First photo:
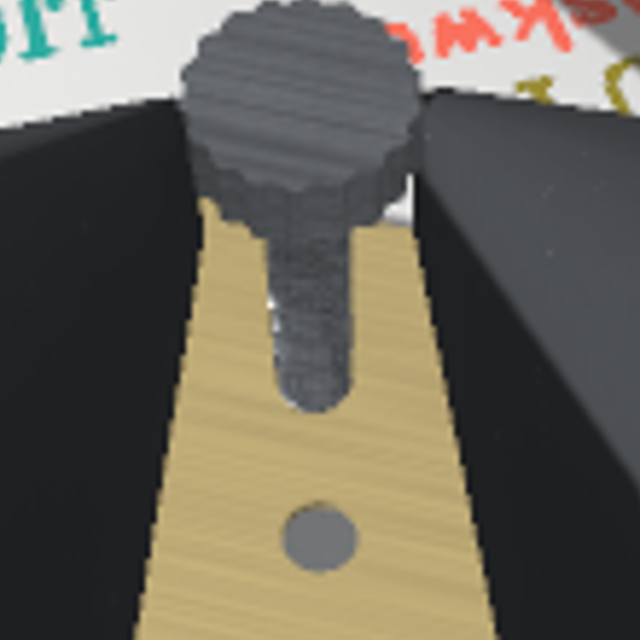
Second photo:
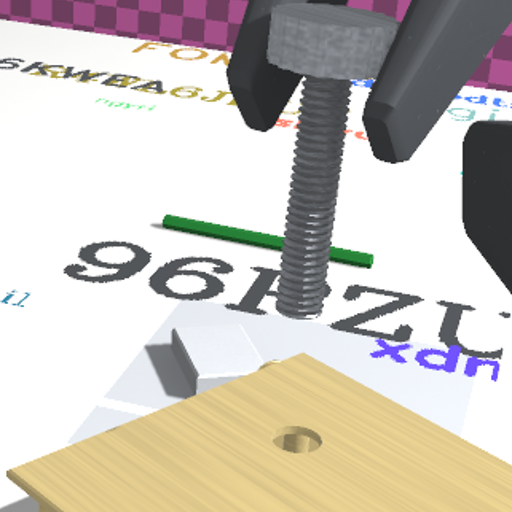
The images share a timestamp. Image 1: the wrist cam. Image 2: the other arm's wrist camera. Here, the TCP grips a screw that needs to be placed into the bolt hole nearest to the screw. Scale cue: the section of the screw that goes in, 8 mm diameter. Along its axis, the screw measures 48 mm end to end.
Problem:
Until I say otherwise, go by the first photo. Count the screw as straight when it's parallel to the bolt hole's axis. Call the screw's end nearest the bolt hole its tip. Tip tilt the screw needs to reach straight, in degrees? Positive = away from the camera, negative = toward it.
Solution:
-3°
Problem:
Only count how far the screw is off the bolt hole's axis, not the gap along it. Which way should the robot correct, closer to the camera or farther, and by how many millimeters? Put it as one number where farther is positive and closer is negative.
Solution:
-4.4 mm
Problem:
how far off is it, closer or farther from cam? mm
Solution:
farther, 4.4 mm
